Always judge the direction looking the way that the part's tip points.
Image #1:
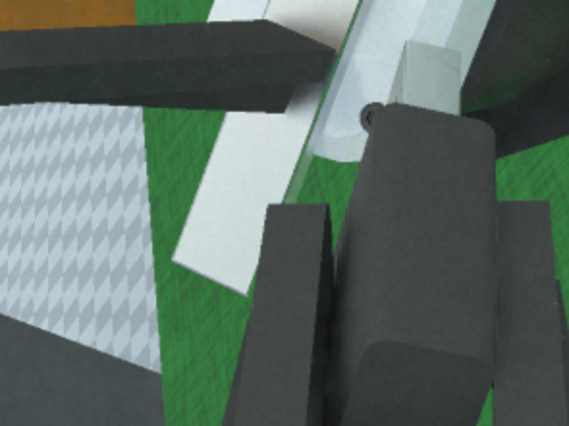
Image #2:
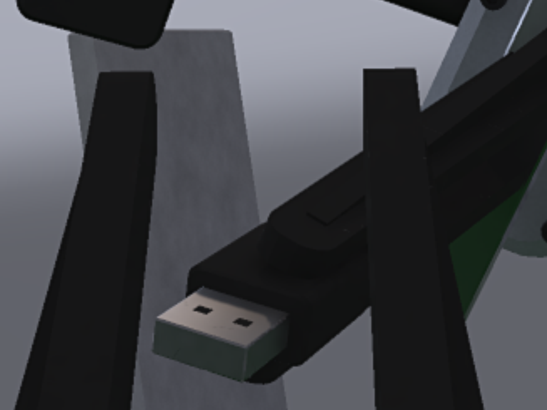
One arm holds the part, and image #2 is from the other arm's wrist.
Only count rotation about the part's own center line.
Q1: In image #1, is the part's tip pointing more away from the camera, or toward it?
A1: away
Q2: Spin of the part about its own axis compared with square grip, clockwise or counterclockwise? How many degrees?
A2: clockwise, 16 degrees
